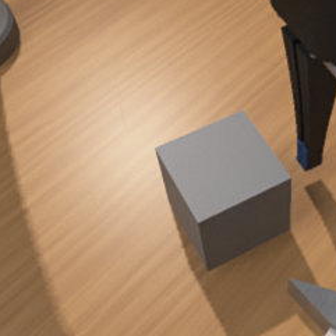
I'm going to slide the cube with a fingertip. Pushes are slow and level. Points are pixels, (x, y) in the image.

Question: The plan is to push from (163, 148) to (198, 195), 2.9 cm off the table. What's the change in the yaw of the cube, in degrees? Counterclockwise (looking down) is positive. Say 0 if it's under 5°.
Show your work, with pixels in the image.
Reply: In the image, it goes mostly down.
The center of mass is at (225, 190).
The push's line passes left of the center of mass.
Pushing down, left of the center of mass, turns it counterclockwise.
Answer: 20
